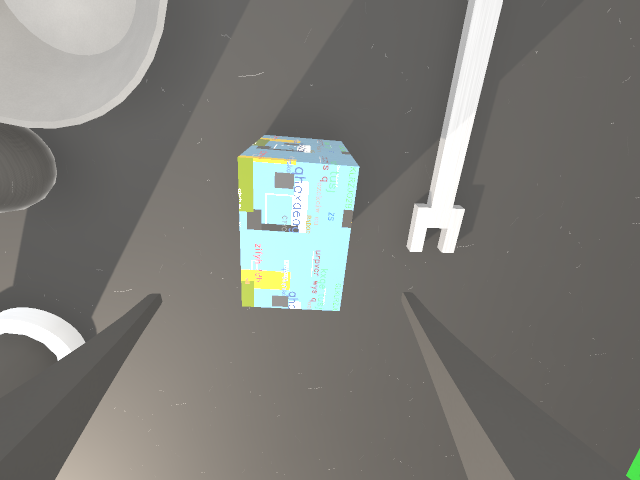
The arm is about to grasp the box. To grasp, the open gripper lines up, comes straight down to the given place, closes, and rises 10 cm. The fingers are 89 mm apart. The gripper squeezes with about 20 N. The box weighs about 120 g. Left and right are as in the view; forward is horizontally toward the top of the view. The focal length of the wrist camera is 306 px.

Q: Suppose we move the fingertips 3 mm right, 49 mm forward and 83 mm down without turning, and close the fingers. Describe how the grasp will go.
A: The fingers miss it, and close on air.

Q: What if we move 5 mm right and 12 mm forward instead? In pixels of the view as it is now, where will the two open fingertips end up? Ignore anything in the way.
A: [169, 268] and [420, 267]

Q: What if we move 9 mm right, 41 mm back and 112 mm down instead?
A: [250, 253] and [367, 253]

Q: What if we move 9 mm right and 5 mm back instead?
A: [188, 308] and [423, 306]

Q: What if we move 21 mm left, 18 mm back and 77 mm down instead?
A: [188, 247] and [331, 247]
